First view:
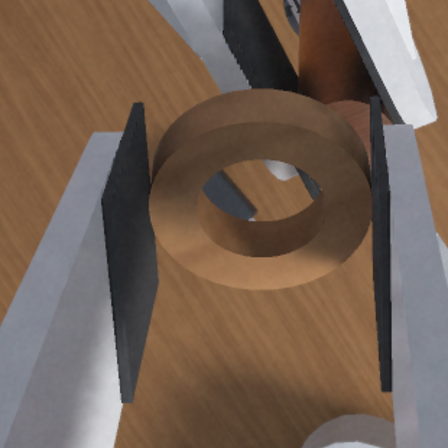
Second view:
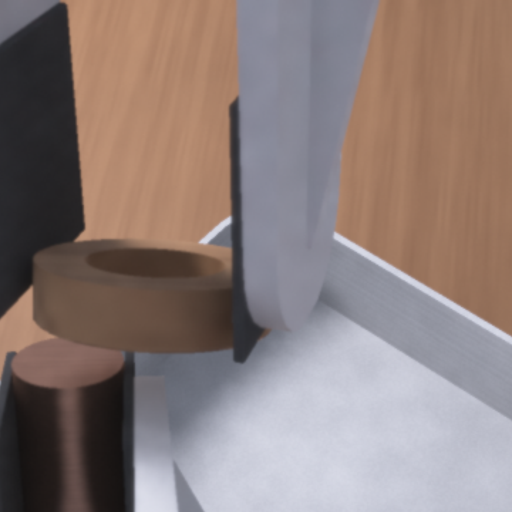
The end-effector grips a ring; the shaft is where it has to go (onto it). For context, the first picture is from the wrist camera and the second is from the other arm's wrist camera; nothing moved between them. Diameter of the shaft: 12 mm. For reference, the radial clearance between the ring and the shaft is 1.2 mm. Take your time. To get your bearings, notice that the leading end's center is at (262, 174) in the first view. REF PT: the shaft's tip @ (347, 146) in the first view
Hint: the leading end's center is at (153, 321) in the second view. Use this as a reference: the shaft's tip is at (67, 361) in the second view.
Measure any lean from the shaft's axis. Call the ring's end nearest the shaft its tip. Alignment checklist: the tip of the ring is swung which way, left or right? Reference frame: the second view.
left

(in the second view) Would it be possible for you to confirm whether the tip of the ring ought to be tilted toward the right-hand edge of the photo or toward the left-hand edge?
It ought to be tilted toward the right-hand edge.

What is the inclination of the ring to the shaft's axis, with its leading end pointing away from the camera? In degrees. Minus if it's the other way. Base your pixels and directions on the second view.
-11

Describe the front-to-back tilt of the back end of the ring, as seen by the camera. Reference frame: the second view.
Leaning away from the camera

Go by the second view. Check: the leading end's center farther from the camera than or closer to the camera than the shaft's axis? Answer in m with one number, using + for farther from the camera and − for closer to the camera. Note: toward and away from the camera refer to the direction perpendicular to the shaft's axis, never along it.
-0.004

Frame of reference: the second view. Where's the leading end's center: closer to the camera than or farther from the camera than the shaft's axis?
Closer

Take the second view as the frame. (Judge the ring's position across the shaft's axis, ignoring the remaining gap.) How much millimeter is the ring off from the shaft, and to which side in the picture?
9 mm to the right

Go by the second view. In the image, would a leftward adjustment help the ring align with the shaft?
Yes
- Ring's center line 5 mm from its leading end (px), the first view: (261, 202)
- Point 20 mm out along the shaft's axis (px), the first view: (351, 229)
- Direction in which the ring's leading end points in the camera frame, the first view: [-0.09, -0.63, 0.77]
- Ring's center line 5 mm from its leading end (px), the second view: (155, 274)
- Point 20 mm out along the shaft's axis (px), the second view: (57, 184)
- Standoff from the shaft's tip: 0.006 m
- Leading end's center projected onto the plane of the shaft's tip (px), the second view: (154, 374)
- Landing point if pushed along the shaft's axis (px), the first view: (263, 150)

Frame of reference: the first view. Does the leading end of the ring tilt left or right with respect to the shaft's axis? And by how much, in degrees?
1 degree left

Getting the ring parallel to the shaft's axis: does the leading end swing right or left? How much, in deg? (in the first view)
1 degree right
